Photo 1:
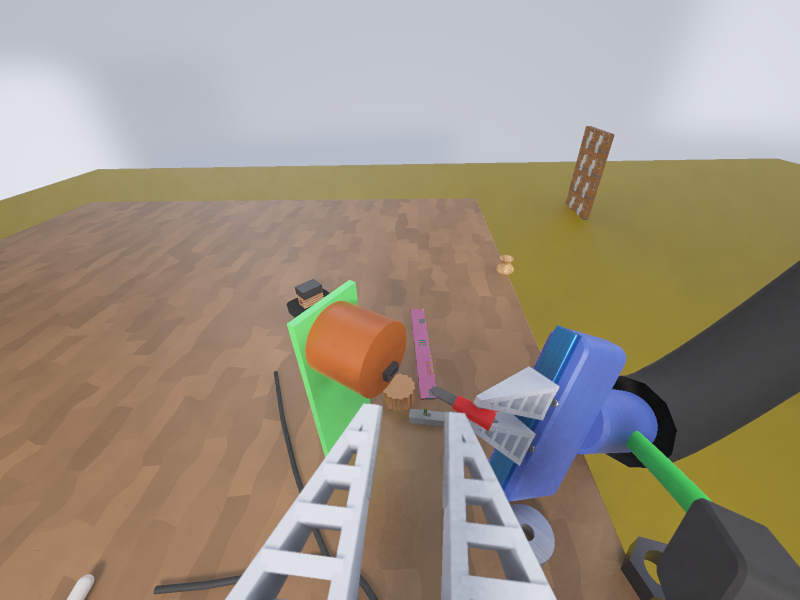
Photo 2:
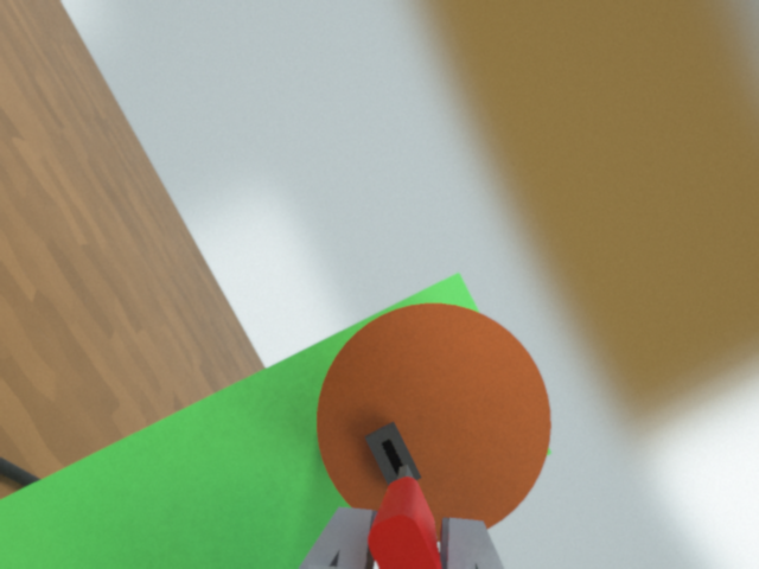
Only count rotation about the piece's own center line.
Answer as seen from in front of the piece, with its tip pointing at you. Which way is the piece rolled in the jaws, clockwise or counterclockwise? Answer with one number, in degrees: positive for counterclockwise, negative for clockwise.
-29

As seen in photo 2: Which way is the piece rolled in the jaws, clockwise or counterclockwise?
Counterclockwise

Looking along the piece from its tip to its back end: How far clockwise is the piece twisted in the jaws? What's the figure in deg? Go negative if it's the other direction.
29

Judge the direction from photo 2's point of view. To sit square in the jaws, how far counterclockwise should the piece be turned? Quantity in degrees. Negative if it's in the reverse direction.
-29
